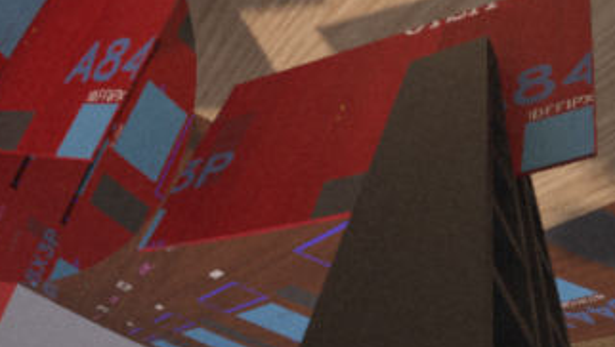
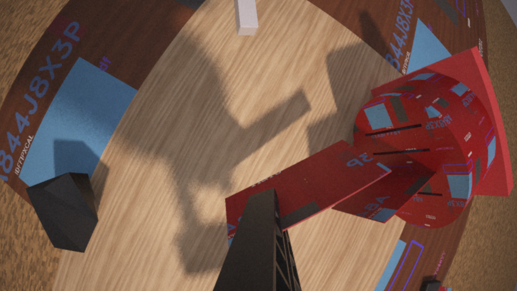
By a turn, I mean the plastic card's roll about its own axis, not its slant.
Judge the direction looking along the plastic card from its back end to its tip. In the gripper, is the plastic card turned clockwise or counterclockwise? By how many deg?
0°
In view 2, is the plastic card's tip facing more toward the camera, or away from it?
away
